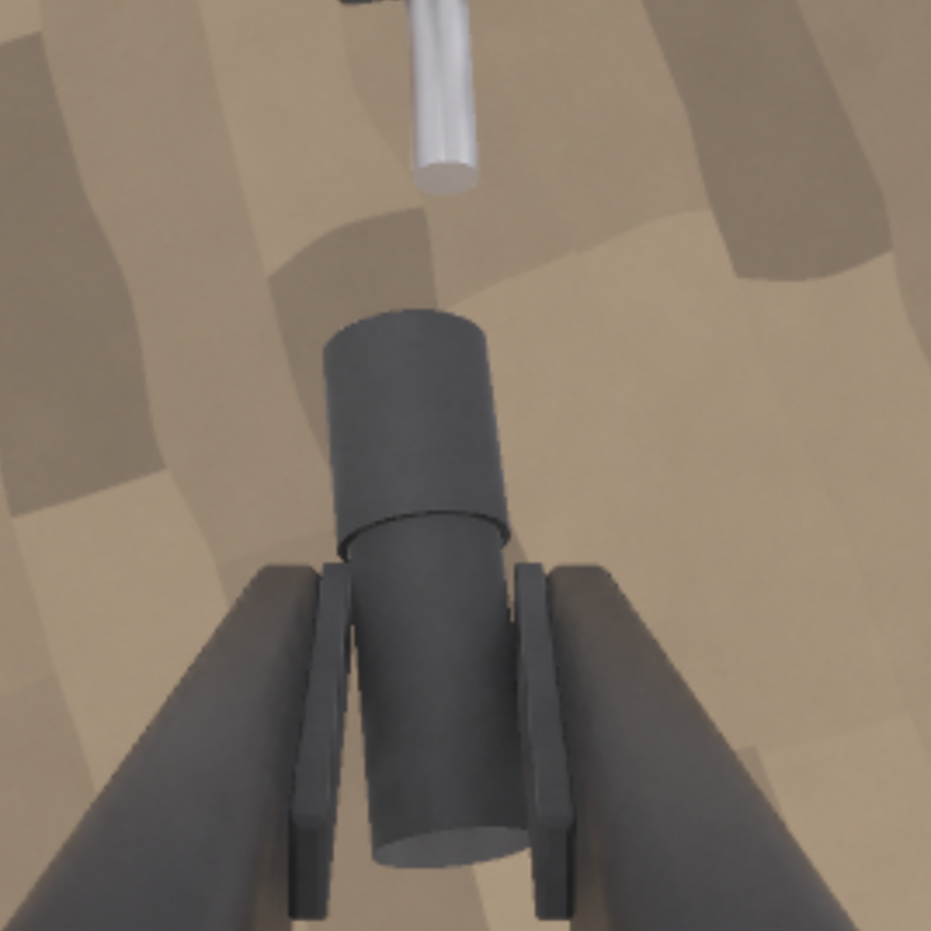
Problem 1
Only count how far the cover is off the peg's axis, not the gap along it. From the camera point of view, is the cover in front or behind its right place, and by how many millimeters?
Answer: Behind, 3 mm
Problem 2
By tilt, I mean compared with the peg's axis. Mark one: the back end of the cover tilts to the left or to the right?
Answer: right
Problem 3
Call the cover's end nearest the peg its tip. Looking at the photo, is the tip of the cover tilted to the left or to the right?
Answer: To the left.
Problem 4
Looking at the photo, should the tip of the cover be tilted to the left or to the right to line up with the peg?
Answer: To the right.
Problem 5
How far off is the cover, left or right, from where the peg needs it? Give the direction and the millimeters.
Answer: 4 mm left
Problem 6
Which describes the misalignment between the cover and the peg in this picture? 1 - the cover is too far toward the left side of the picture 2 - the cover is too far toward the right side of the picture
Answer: 1
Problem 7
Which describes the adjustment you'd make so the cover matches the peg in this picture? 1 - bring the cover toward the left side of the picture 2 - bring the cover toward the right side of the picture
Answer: 2
